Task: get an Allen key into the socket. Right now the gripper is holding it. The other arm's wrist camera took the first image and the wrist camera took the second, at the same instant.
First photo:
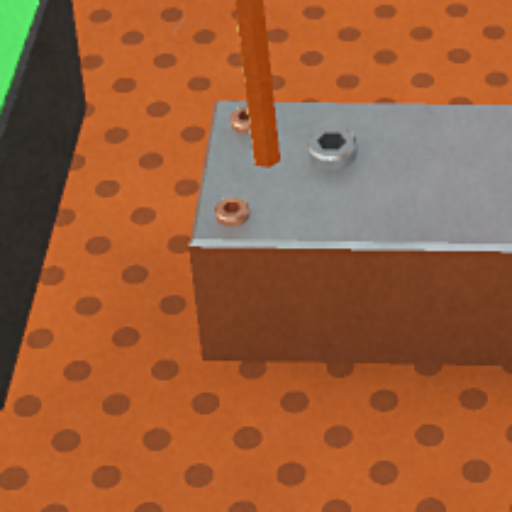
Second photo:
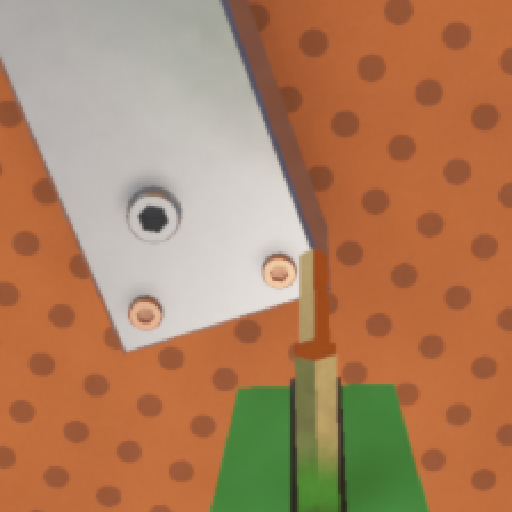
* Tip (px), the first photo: (266, 159)
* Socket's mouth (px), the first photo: (331, 141)
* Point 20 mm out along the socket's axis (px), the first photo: (325, 33)
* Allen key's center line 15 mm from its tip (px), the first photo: (256, 71)
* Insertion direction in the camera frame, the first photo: [0.01, 0.79, 0.62]
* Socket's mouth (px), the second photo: (153, 219)
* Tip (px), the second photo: (313, 261)
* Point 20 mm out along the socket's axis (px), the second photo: (142, 280)
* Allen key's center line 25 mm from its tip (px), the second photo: (315, 355)
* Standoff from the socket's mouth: 15 mm
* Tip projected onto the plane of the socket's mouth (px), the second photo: (311, 218)
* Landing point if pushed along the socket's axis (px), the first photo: (273, 238)
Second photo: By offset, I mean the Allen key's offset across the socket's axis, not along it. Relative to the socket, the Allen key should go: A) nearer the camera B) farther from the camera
B
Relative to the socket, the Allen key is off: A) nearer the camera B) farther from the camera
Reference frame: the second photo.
A
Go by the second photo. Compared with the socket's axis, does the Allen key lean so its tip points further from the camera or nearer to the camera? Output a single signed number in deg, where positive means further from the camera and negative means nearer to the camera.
-2
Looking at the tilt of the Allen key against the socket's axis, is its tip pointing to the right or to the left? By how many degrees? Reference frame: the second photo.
0°
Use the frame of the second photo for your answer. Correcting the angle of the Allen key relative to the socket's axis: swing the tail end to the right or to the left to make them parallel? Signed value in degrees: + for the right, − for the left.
0
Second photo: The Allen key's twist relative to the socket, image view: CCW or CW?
CW
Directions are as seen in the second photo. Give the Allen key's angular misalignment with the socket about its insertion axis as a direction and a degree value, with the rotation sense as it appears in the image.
clockwise 17 deg
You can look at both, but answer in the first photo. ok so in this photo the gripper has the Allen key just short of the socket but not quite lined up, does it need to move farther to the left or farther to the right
farther to the right
